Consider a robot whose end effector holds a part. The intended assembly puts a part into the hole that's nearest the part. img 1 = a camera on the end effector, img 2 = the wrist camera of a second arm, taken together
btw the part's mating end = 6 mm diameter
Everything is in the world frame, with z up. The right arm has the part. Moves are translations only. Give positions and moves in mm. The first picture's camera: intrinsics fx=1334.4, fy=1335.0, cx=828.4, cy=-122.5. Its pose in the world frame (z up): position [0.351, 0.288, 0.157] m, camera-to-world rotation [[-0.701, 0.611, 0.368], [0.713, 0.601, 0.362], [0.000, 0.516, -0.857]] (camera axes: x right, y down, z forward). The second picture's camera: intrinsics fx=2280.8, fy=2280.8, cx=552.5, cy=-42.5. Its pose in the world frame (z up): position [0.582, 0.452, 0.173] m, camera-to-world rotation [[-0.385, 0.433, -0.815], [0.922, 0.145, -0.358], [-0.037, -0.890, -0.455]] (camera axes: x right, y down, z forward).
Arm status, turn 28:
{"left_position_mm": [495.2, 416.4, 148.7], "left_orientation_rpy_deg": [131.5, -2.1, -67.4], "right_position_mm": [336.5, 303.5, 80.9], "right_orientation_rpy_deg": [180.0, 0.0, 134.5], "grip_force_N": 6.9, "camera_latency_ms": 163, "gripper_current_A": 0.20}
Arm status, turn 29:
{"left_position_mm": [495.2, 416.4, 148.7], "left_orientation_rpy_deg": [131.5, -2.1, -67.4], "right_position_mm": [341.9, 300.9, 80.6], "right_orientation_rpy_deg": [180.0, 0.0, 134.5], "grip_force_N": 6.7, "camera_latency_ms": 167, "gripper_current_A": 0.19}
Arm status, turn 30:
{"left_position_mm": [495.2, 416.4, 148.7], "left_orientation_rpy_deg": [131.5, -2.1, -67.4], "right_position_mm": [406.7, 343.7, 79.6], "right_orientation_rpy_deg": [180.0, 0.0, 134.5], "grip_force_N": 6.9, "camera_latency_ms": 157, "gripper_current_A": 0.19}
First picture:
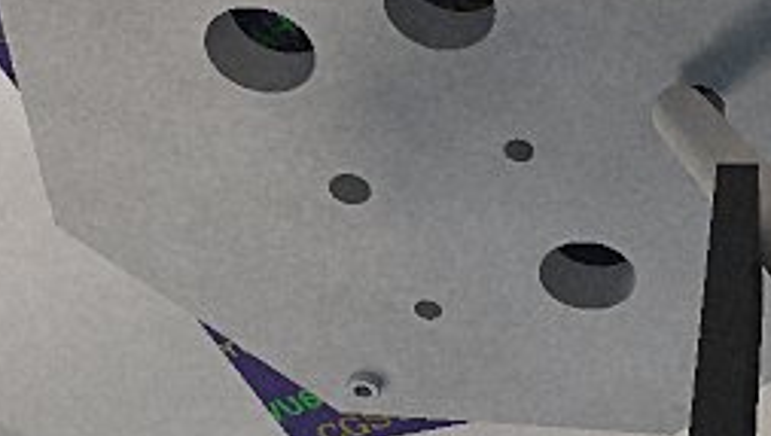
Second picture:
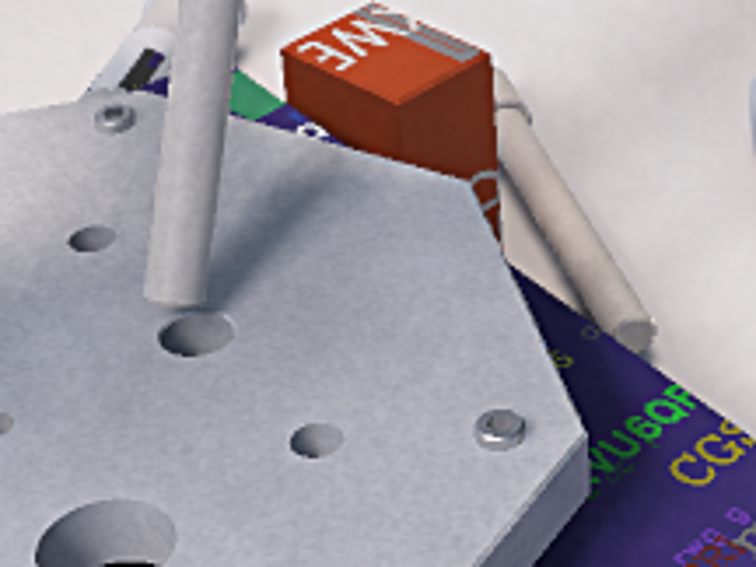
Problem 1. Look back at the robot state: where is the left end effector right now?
[495.2, 416.4, 148.7]
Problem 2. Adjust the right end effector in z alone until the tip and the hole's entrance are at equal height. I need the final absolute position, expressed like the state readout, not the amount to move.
[406.7, 343.7, 77.2]
